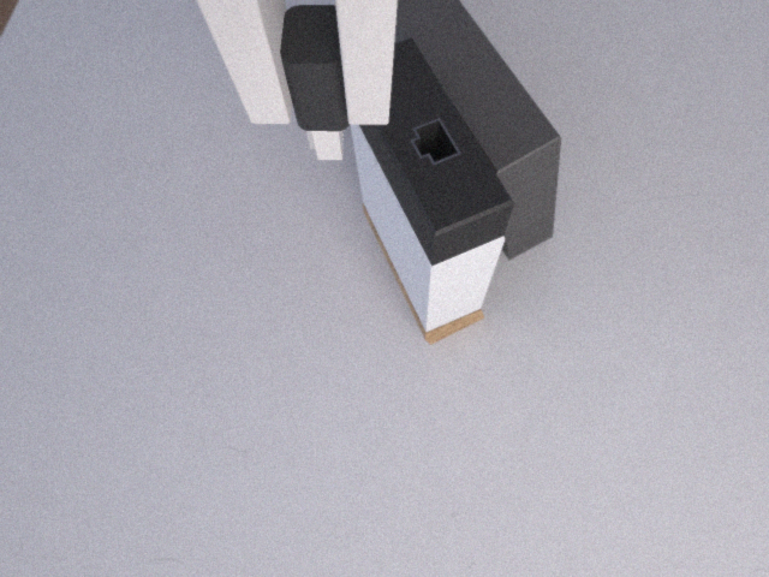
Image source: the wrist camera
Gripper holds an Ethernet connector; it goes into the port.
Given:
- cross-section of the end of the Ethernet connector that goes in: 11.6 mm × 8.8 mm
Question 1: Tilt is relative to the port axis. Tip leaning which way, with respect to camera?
Away from the camera.
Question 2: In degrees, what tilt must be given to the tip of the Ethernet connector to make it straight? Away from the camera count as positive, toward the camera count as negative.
-2°
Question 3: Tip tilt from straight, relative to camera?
2° away from the camera.
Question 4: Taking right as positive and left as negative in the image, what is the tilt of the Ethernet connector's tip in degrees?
-2°
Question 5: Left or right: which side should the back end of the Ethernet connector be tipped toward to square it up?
Left
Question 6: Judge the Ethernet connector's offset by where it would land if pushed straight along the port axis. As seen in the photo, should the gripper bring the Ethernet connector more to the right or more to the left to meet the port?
It should bring it more to the right.
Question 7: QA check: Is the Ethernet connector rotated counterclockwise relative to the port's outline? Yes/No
No
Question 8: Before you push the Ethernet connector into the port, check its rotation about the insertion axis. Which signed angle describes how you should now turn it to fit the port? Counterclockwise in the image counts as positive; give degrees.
+25°
